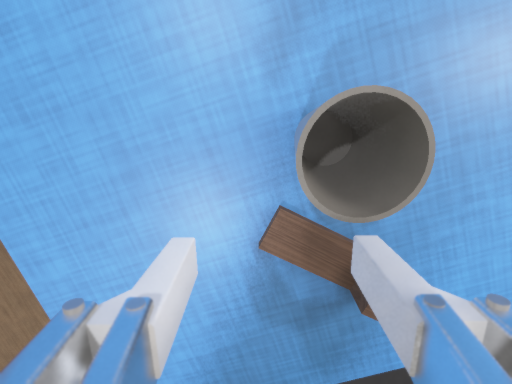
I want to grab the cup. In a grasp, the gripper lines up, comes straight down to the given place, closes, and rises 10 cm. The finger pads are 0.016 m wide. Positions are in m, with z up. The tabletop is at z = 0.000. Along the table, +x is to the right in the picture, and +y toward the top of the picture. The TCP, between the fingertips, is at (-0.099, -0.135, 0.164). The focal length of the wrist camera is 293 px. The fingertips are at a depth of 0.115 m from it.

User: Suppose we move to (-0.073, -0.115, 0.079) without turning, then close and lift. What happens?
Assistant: It's held firmly, and lifts cleanly.

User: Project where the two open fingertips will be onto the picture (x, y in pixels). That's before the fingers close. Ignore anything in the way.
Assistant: (259, 164) and (353, 163)

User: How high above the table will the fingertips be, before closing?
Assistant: 0.079 m
